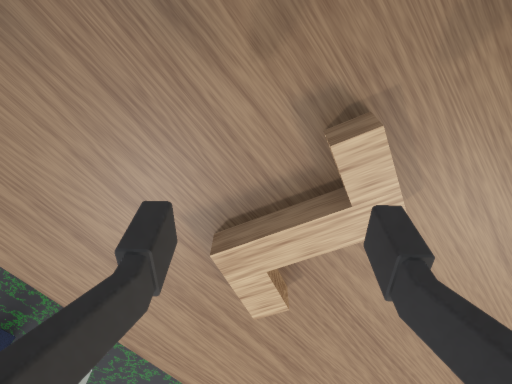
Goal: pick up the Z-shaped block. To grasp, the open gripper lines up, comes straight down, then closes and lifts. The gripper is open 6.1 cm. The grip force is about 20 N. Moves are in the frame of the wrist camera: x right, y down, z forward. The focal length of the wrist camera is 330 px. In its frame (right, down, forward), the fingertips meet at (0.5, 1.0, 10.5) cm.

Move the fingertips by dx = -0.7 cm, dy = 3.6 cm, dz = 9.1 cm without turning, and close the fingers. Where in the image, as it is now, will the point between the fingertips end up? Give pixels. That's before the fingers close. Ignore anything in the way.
(252, 270)

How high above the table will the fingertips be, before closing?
0.8 cm

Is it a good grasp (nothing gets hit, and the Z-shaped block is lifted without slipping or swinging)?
Yes
